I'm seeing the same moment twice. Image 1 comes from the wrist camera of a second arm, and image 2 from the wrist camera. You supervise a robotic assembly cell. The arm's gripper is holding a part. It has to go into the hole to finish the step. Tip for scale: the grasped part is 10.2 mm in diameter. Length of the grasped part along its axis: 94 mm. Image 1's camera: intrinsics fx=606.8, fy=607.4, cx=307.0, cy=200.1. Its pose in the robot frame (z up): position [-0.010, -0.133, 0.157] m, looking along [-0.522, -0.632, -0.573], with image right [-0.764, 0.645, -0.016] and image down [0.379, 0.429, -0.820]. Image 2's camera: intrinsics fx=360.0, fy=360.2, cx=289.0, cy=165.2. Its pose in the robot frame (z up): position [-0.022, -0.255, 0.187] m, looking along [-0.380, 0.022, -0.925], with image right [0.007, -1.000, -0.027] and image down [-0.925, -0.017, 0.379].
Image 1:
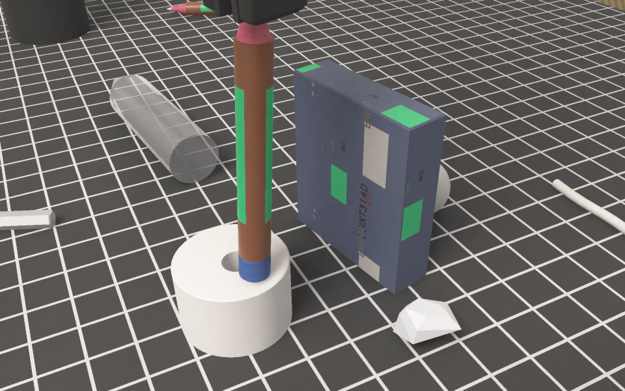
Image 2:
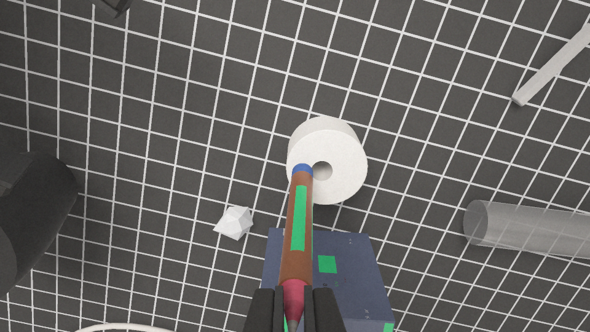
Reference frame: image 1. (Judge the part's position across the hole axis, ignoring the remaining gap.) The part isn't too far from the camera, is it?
No, it isn't.
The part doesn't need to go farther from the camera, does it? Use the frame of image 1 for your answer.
Yes, it does.
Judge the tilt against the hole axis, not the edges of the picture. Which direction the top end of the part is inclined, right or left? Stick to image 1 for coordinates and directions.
It is inclined to the right.
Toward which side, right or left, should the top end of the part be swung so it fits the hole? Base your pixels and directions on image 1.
left
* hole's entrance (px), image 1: (237, 261)
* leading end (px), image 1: (254, 274)
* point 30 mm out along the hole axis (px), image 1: (229, 185)
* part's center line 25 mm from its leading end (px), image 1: (254, 210)
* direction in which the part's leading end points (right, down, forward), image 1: [-0.05, 0.82, 0.57]
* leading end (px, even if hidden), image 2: (302, 171)
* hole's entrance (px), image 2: (321, 171)
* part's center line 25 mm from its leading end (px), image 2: (300, 197)
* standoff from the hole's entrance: 0.4 mm
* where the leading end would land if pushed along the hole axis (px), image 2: (302, 171)
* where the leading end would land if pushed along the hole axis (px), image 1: (254, 275)
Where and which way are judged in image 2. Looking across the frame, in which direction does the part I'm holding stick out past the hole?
To the left.
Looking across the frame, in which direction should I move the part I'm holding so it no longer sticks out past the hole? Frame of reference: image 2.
To the right.
